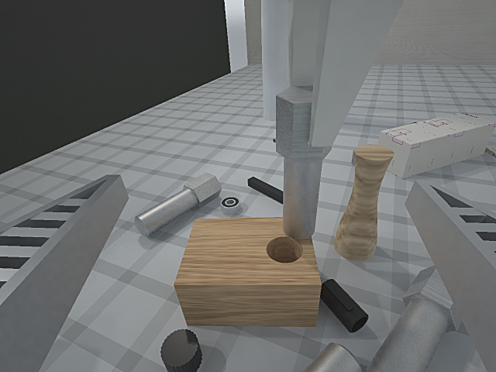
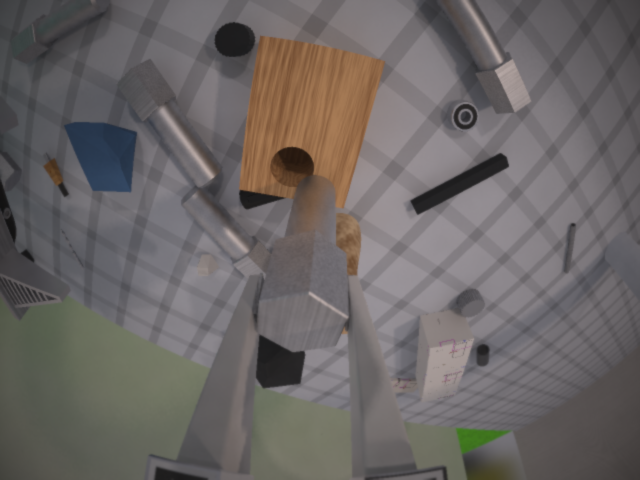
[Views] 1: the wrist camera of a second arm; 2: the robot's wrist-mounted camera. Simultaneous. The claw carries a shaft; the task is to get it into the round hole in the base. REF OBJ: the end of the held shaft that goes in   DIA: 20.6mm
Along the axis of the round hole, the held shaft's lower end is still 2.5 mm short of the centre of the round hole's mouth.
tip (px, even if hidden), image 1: (298, 230)
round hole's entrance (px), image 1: (284, 249)
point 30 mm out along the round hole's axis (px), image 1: (285, 210)
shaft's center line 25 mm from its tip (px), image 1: (300, 199)
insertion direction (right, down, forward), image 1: [0.06, 0.83, 0.56]
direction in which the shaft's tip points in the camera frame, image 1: [0.06, 0.81, 0.59]
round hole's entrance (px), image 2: (292, 167)
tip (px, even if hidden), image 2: (315, 191)
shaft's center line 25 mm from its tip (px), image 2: (312, 215)
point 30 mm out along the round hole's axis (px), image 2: (286, 193)
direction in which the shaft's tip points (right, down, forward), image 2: [0.04, -0.56, 0.83]
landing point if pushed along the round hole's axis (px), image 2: (316, 189)
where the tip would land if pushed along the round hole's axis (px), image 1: (298, 233)
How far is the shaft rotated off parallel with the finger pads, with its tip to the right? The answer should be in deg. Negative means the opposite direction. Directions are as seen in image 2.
2
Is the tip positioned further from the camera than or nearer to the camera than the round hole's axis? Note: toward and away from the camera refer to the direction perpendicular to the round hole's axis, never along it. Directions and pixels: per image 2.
further
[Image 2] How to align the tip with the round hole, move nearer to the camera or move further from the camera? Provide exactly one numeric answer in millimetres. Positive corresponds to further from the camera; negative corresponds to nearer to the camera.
-11.1
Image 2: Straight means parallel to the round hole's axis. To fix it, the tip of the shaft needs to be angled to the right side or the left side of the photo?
It needs to be angled to the left side.
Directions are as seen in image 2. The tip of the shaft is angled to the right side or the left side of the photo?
It is angled to the right side.
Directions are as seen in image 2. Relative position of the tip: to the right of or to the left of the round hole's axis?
right
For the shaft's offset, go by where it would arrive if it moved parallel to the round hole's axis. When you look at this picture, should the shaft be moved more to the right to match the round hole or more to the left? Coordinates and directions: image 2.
left
